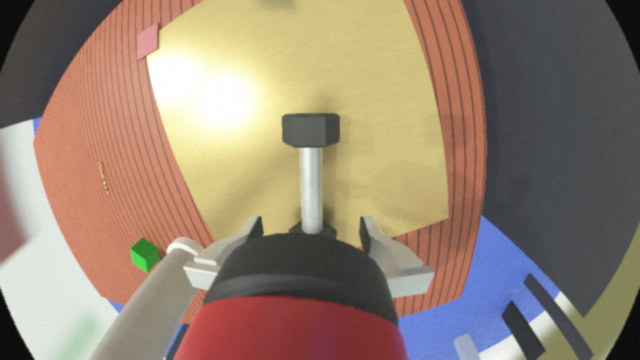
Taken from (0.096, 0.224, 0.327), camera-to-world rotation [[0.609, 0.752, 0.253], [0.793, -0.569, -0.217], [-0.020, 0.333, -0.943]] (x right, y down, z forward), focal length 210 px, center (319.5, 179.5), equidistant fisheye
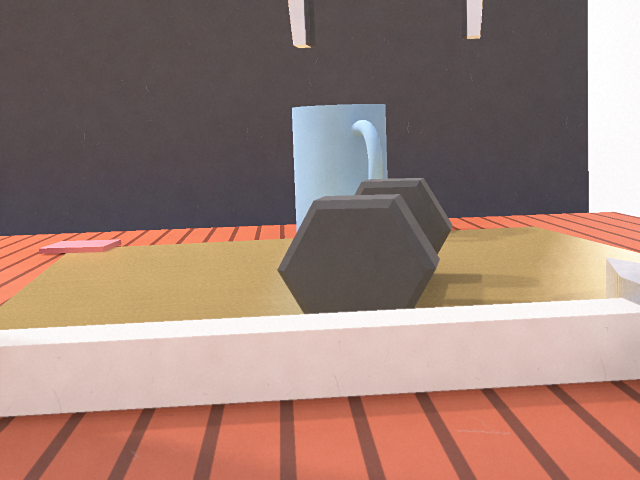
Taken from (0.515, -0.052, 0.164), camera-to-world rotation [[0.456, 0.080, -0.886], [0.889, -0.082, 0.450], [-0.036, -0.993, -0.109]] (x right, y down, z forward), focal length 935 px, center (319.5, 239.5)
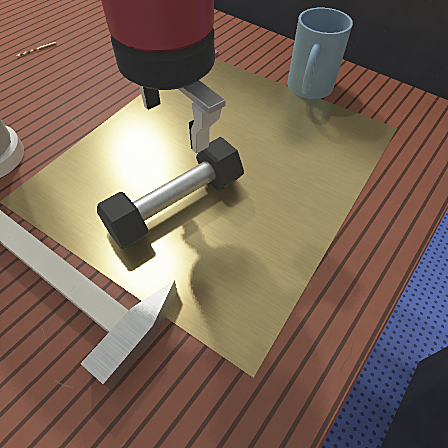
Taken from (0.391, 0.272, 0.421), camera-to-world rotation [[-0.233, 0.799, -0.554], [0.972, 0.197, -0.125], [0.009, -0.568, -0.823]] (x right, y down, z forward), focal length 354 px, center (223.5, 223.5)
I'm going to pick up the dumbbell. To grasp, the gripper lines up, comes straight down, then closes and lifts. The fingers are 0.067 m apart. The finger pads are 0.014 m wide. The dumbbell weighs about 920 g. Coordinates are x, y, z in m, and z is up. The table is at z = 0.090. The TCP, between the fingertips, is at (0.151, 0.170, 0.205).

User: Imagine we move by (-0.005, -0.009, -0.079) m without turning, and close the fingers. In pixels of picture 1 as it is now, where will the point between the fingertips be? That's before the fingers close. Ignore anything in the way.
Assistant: (305, 185)

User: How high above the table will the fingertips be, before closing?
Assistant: 0.036 m

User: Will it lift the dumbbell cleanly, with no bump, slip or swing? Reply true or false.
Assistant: false
